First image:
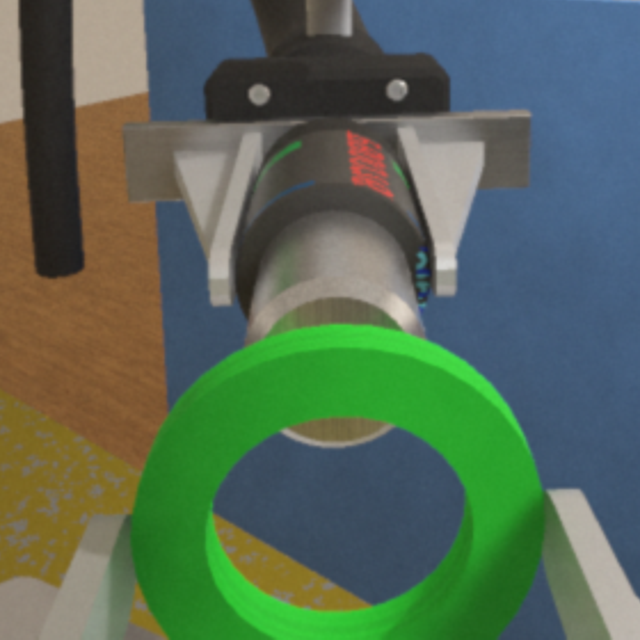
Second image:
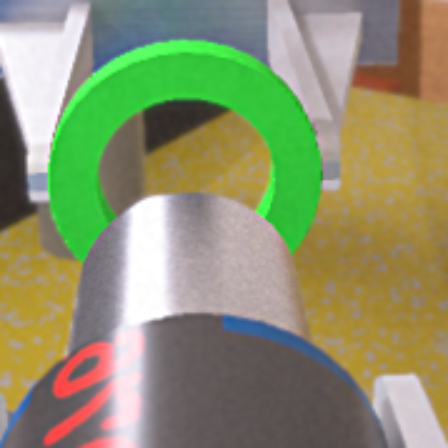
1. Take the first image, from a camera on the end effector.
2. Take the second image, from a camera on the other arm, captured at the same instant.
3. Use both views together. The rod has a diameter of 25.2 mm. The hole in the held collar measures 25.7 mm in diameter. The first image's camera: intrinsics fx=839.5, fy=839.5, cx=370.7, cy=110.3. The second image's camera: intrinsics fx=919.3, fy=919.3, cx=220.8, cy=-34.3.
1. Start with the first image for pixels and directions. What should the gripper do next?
It's lined up and straight, so push it straight on.
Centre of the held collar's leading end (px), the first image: (339, 504)
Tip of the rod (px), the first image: (336, 371)
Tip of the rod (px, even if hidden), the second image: (188, 284)
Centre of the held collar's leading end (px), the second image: (185, 182)
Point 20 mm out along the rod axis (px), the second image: (186, 203)
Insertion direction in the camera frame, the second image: [0.05, 0.22, -0.97]
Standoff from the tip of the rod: 26 mm
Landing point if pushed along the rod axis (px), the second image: (188, 284)
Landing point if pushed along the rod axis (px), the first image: (336, 370)
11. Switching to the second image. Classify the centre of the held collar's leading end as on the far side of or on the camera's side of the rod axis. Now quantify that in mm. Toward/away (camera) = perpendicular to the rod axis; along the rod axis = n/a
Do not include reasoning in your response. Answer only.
0 mm
